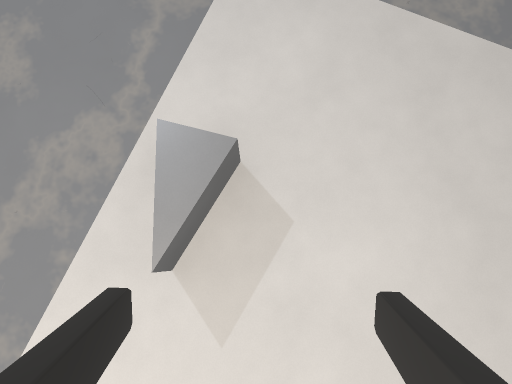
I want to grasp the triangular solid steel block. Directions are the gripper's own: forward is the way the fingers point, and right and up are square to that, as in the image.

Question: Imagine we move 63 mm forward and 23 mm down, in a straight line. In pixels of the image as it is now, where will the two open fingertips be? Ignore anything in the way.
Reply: [179, 289] and [328, 291]

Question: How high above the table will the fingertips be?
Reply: 36 mm

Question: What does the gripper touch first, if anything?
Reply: Nothing
